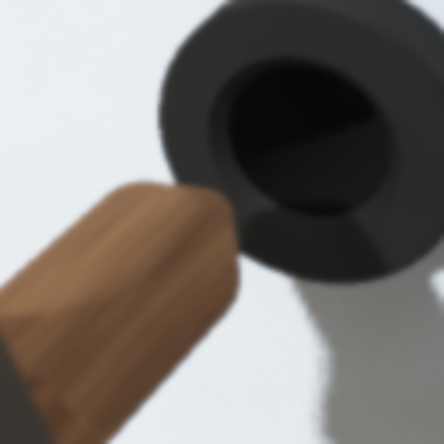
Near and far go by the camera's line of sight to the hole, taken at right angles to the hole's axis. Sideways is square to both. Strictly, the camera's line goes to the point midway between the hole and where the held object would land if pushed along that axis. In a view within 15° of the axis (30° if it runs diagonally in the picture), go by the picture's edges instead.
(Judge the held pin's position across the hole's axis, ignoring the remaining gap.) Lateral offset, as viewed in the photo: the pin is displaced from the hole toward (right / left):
Left
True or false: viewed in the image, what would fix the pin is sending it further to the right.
True
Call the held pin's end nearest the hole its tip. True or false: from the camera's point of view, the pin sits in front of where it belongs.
False
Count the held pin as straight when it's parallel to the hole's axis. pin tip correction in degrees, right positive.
-2.1
